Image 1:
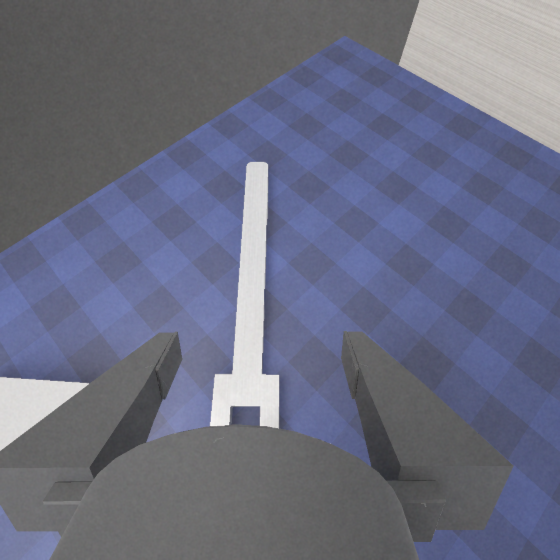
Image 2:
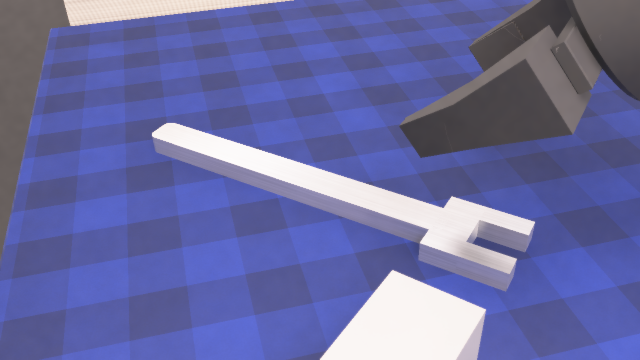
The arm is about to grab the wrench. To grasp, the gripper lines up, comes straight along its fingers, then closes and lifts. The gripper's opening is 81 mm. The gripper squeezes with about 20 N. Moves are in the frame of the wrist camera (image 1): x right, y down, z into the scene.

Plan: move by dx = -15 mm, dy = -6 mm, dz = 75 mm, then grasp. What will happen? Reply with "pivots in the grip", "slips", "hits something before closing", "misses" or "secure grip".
secure grip

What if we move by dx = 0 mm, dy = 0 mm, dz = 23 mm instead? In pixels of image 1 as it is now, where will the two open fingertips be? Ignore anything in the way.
(192, 336) and (334, 336)

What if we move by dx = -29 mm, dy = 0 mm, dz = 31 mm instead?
(148, 334) and (283, 334)

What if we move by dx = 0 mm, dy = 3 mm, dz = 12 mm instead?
(187, 346) and (337, 346)

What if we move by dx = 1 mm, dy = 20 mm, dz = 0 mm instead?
(182, 385) and (344, 384)
